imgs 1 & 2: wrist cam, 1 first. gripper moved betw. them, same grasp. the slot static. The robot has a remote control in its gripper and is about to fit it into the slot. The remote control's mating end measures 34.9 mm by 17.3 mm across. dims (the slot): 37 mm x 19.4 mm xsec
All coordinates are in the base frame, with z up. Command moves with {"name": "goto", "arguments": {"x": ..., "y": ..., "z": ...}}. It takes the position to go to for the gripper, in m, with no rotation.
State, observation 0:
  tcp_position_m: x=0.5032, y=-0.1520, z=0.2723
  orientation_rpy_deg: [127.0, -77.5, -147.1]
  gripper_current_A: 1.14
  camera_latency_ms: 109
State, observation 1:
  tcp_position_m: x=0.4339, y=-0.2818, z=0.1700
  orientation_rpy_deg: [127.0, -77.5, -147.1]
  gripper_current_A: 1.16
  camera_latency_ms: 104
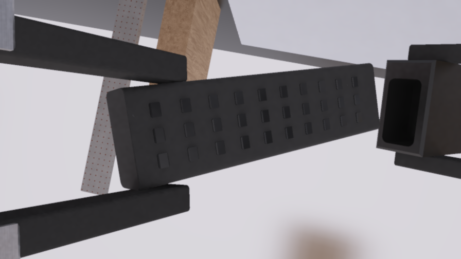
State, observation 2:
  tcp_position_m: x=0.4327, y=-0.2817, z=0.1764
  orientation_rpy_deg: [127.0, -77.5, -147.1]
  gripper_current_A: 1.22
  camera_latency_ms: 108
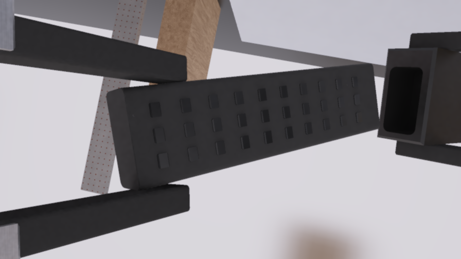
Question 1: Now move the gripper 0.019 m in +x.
{"name": "goto", "arguments": {"x": 0.4517, "y": -0.2817, "z": 0.1764}}
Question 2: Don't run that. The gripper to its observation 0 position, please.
{"name": "goto", "arguments": {"x": 0.5032, "y": -0.1520, "z": 0.2723}}
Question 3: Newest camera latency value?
108 ms
